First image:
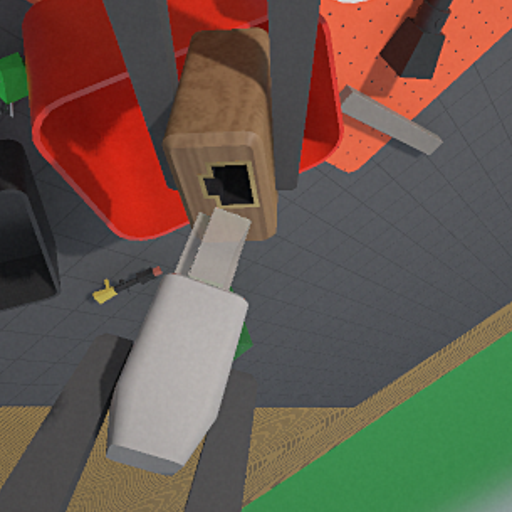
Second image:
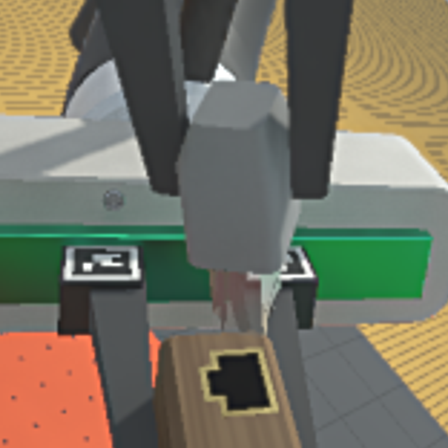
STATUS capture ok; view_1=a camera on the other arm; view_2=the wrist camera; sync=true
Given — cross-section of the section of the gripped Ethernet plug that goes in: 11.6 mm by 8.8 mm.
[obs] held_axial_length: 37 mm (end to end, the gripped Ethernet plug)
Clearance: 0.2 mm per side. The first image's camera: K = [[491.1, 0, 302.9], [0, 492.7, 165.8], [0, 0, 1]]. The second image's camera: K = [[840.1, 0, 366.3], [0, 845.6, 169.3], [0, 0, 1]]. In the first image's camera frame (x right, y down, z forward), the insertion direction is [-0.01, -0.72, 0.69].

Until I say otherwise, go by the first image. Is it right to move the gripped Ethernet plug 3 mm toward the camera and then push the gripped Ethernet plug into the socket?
Not yet. That move goes the wrong way. Tilt the gripped Ethernet plug's tail end 11° right and 3° toward the camera, pivoting on its tip. Turn it 24° counterclockwise, as seen from its tail end. Move the gripped Ethernet plug 3 mm away from the camera. Then guide it straight in.
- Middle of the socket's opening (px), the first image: [233, 185]
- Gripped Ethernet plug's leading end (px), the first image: [225, 229]
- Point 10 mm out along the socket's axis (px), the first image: [228, 225]
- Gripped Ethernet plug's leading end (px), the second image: [252, 309]
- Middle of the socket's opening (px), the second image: [243, 380]
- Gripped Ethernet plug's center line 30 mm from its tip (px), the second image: [240, 150]
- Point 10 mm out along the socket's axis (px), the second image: [251, 335]
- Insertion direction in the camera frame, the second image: [-0.21, 0.83, 0.51]
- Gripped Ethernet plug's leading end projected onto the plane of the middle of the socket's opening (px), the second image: [241, 368]
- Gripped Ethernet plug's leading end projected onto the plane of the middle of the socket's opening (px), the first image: [232, 176]
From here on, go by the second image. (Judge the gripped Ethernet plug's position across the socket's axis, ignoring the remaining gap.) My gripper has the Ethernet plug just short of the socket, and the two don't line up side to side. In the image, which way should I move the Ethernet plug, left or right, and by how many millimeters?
Right, 1 mm
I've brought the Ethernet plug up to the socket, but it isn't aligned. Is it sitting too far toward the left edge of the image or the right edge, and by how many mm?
The left edge, 1 mm
